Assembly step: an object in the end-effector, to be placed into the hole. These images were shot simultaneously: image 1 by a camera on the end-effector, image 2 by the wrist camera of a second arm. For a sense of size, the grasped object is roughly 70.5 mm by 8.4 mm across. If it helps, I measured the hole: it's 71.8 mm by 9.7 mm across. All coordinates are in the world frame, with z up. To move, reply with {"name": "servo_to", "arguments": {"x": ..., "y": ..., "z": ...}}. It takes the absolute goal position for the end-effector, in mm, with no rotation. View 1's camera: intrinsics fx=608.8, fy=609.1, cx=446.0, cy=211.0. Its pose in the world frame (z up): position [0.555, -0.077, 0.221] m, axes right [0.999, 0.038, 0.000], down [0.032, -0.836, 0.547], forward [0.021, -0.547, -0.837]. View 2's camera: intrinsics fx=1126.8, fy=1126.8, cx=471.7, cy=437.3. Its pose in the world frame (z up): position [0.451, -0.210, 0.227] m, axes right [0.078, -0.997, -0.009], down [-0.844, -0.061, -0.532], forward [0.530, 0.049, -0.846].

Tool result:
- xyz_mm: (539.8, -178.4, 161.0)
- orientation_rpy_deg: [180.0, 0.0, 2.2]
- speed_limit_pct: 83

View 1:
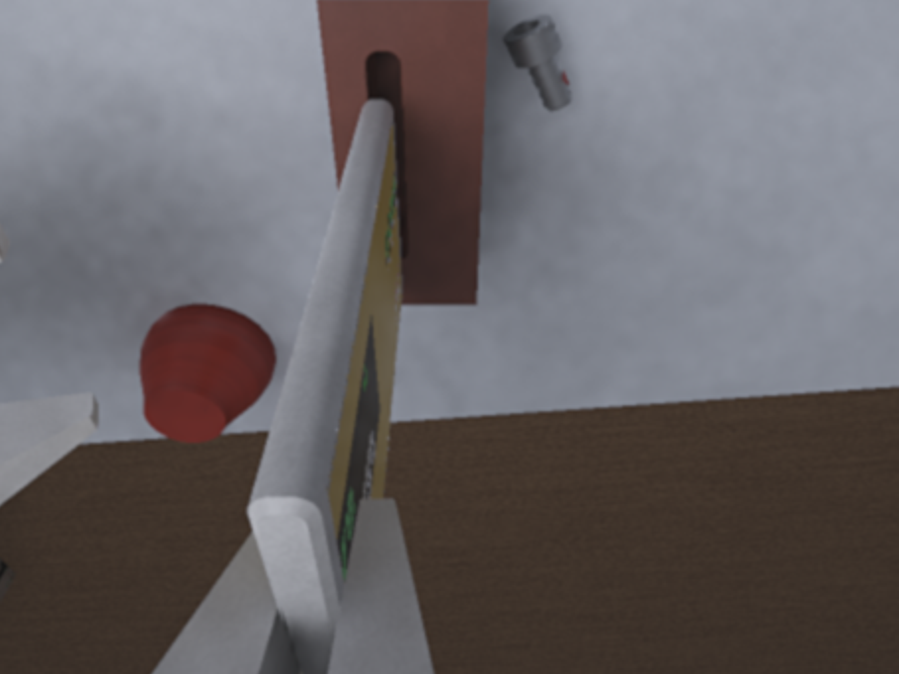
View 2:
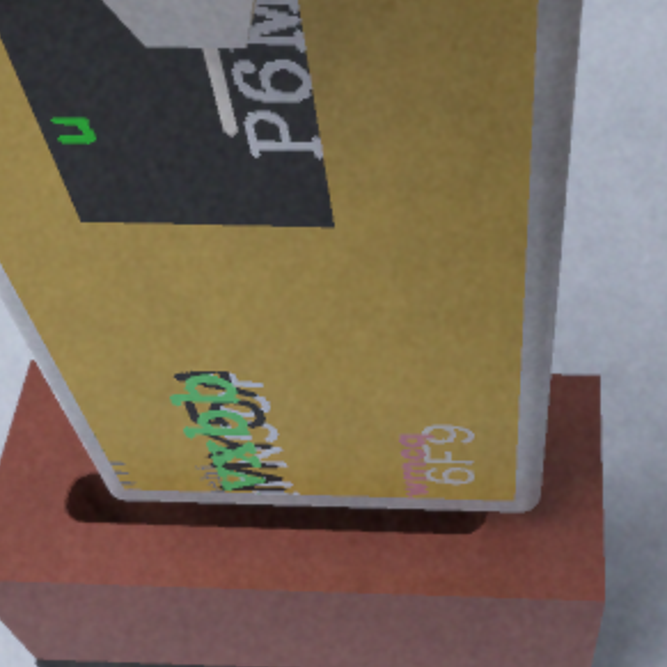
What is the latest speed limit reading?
83%

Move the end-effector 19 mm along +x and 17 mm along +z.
{"name": "servo_to", "arguments": {"x": 558.8, "y": -178.4, "z": 178.0}}

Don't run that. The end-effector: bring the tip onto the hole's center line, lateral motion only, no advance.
{"name": "servo_to", "arguments": {"x": 540.6, "y": -168.9, "z": 161.0}}
